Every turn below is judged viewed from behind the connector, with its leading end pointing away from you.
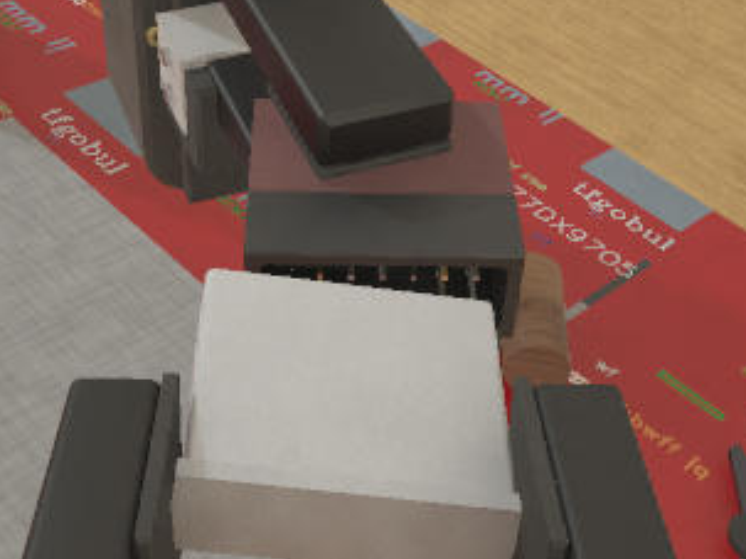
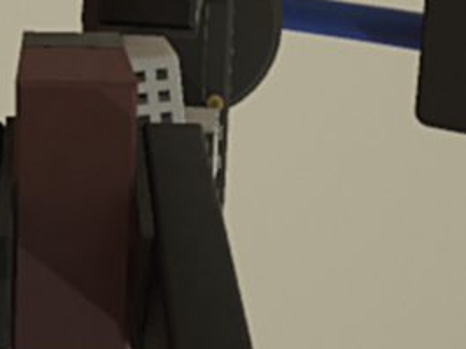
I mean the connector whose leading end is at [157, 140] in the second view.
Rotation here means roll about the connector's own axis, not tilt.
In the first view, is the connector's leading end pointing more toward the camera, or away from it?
away
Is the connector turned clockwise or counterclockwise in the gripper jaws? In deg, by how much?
clockwise, 8.1 deg
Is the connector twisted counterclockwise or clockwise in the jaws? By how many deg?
clockwise, 8.1 deg
